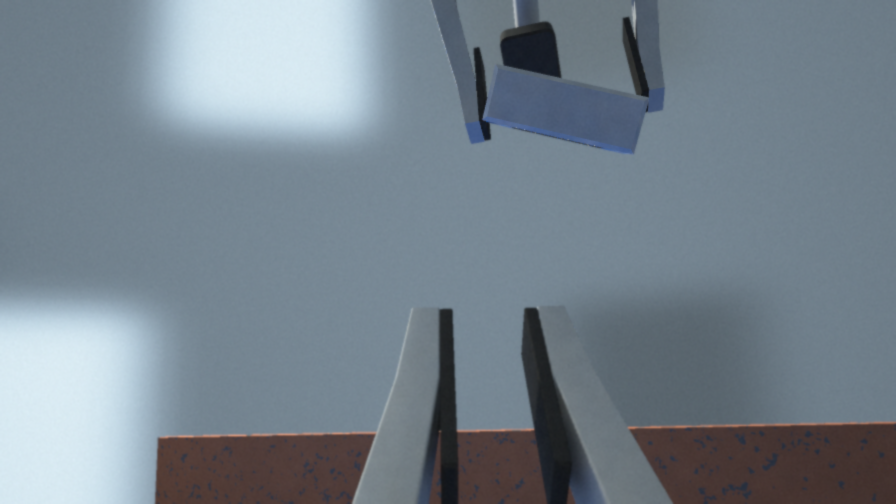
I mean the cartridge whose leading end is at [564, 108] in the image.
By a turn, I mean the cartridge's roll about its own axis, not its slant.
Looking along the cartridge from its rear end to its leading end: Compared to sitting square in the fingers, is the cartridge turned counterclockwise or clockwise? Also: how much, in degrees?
Counterclockwise, 22.8°
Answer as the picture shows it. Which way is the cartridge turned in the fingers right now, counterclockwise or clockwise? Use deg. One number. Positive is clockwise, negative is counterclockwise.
22.8
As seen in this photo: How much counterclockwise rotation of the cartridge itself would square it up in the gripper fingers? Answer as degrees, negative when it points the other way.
22.8
